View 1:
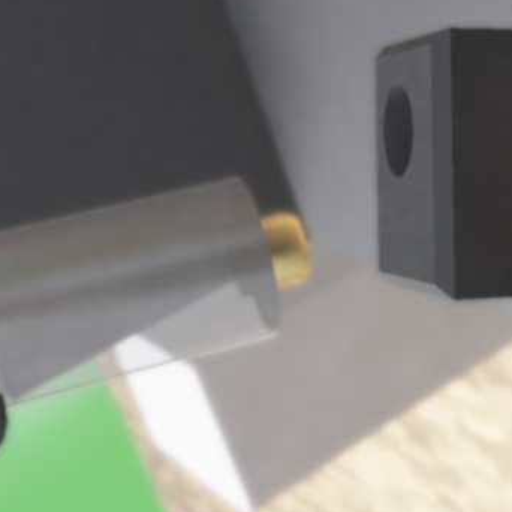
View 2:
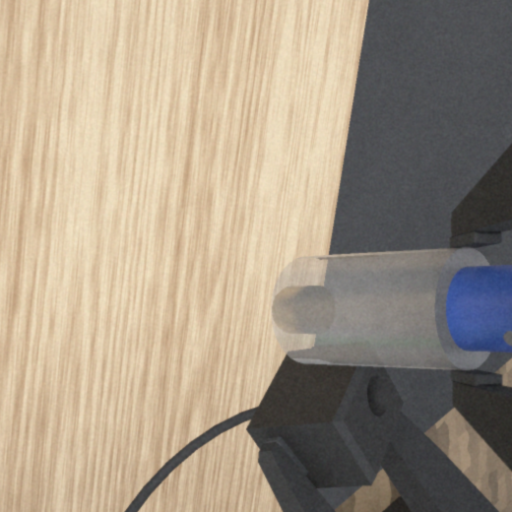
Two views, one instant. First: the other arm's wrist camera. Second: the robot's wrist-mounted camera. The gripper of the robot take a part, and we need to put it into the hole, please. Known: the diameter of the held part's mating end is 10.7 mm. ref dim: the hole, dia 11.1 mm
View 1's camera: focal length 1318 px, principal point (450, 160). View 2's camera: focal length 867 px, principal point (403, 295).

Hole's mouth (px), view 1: (397, 130)
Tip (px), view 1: (300, 245)
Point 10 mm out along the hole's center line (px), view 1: (315, 130)
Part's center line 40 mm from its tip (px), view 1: (23, 315)
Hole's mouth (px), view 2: (377, 395)
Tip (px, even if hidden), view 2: (286, 310)
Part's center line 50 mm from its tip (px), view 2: (476, 308)
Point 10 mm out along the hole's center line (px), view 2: (411, 392)
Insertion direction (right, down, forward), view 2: [-0.89, 0.14, 0.44]
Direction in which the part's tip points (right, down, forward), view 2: [-0.81, 0.01, 0.59]
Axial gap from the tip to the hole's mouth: 1.3 mm
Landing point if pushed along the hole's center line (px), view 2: (281, 310)
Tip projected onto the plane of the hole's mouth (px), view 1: (308, 244)
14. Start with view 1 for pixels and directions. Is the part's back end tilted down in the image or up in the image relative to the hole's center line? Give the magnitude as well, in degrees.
Down, 12°
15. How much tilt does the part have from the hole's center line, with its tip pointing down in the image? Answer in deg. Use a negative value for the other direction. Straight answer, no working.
-12
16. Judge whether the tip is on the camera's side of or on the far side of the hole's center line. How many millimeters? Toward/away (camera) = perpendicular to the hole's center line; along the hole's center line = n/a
Far side, 43.6 mm
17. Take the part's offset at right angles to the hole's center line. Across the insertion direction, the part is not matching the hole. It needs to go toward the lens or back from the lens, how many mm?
Toward the lens, 43.6 mm.
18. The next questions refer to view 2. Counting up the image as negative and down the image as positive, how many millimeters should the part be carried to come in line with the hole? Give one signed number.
+23.5 mm
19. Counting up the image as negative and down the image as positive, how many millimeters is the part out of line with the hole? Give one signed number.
-23.5 mm
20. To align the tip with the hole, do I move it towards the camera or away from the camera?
Away
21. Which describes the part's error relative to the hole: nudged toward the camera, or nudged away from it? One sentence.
It's nudged toward the camera.
